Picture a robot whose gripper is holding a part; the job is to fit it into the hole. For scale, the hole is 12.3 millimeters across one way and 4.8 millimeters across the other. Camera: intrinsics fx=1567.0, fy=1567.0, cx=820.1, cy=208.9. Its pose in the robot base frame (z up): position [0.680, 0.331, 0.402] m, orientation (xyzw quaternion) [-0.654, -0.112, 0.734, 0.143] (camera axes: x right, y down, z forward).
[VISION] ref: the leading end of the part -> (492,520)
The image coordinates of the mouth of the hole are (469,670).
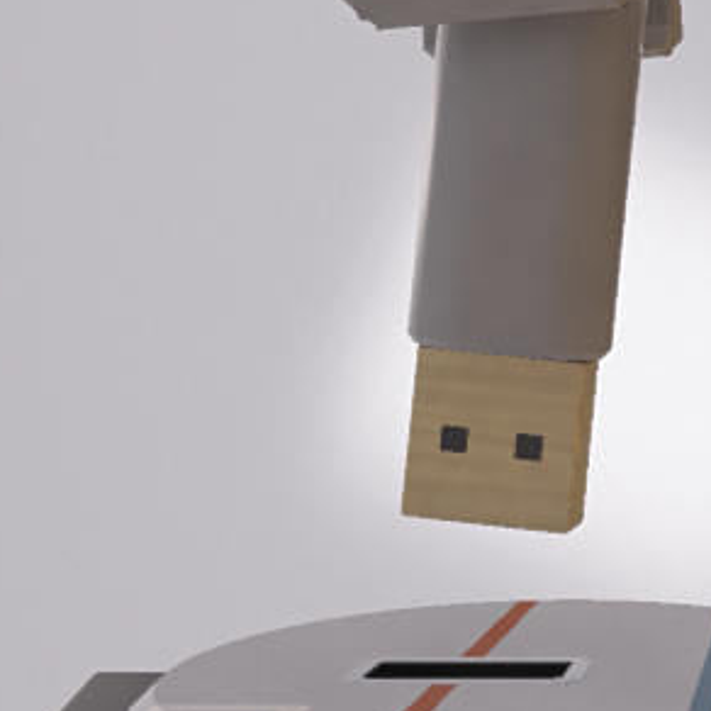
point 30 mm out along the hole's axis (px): (476,189)
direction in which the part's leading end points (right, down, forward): [-0.10, 1.00, -0.02]
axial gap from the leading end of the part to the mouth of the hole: 7.6 mm
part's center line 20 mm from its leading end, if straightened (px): (496,235)
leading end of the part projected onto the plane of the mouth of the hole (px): (491,631)
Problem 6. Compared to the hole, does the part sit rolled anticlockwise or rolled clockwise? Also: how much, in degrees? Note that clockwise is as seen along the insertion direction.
5 deg clockwise
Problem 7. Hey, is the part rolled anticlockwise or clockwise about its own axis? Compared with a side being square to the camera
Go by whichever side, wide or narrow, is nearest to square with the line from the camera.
clockwise
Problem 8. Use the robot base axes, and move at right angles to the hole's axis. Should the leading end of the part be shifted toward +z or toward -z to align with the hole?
-z
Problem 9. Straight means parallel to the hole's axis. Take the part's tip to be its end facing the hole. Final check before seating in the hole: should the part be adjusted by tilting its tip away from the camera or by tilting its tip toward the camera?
It should be adjusted by tilting its tip 3° toward the camera.
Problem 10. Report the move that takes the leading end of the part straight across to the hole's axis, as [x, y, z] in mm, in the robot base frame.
[11.7, 0.8, -2.2]
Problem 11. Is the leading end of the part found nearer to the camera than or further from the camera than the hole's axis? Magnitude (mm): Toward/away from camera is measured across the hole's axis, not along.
11.8 mm further
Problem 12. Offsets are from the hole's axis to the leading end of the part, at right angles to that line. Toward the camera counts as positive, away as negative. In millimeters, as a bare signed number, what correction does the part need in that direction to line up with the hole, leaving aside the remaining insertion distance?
11.8
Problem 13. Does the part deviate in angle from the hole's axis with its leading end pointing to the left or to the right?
left
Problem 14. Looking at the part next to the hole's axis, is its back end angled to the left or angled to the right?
right
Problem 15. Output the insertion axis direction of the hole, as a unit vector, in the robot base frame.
[0.00, -0.93, -0.36]
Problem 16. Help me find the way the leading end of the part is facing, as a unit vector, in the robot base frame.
[-0.03, -0.96, -0.26]
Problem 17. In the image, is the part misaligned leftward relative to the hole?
No
